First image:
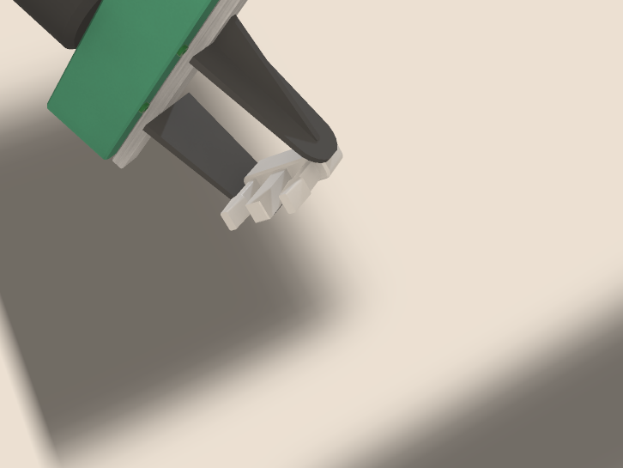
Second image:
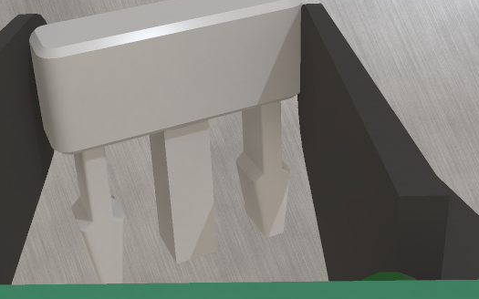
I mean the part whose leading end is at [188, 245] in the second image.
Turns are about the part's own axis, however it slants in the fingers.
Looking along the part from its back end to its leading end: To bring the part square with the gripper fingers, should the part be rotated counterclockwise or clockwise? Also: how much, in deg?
Clockwise, 23 degrees
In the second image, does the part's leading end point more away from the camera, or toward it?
Away
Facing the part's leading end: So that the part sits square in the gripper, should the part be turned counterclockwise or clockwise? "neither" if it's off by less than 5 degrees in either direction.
Counterclockwise
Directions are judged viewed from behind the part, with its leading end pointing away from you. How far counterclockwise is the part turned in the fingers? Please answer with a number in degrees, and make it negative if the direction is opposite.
+23
